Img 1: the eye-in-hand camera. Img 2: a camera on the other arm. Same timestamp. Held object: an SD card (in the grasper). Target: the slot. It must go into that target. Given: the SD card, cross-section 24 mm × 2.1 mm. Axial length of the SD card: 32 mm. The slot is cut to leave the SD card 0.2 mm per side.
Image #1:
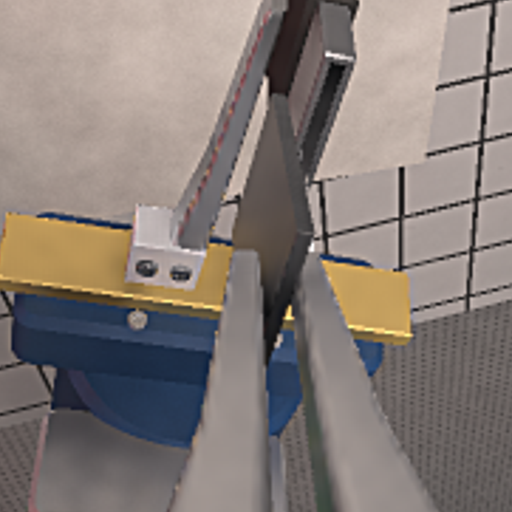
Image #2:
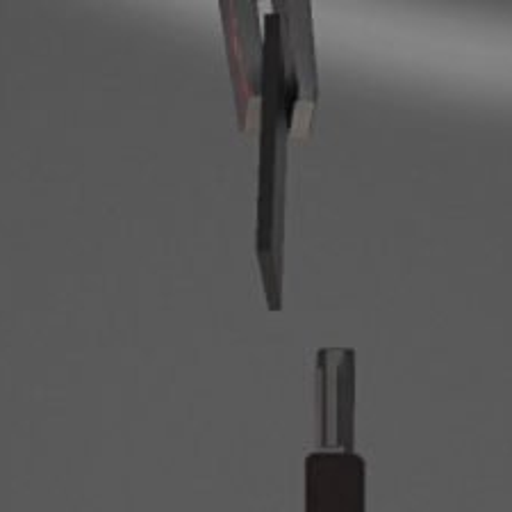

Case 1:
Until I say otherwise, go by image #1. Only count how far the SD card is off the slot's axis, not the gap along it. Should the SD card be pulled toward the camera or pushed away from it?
pushed
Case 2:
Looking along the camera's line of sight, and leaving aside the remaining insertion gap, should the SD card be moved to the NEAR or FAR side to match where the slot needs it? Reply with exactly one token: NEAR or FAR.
FAR
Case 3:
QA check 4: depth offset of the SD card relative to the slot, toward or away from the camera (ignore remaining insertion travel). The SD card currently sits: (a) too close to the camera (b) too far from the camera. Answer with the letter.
a
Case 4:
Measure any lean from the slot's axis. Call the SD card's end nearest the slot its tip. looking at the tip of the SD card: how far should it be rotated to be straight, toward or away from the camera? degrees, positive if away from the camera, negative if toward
-8°
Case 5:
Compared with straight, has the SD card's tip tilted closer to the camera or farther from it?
Farther from the camera.
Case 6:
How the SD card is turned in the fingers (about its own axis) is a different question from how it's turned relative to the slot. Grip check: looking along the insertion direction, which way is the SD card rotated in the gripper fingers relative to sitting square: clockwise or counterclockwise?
Clockwise
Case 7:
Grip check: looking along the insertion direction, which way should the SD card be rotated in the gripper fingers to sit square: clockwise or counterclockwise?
Counterclockwise
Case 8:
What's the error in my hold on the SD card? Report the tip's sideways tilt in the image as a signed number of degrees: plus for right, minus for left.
-4°
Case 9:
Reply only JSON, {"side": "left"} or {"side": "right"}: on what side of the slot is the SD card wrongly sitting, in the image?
{"side": "left"}
